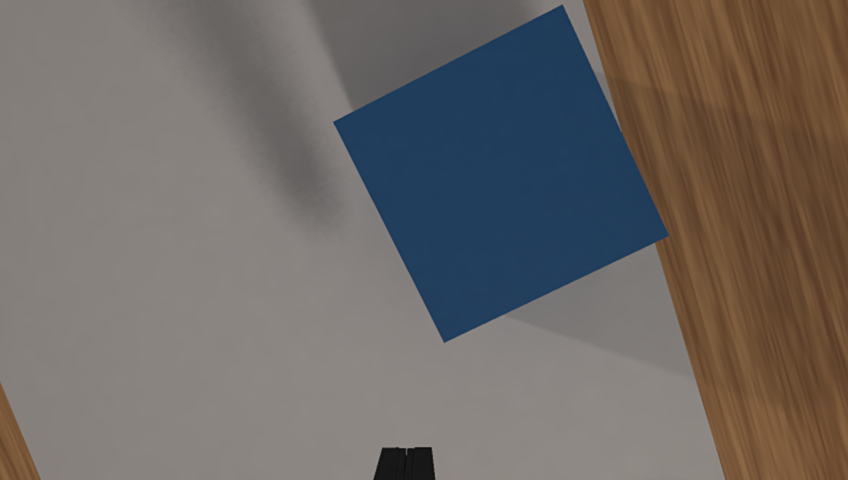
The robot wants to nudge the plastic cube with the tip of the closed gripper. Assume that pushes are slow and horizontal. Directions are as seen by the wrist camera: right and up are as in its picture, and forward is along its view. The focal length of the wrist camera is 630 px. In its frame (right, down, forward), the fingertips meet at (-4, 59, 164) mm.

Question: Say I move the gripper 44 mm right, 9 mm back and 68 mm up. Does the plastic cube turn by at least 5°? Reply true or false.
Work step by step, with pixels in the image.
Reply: The push goes from (407, 467) to (584, 206).
In the image, it goes mostly up.
The center of mass is at (491, 177). Projected to the push's height, it's at (495, 178).
The push's line passes right of the center of mass.
Pushing up, right of the center of mass, turns it counterclockwise.
Answer: true

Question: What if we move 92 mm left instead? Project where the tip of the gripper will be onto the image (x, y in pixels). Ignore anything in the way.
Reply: (53, 467)

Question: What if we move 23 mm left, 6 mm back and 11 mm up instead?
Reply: (315, 430)
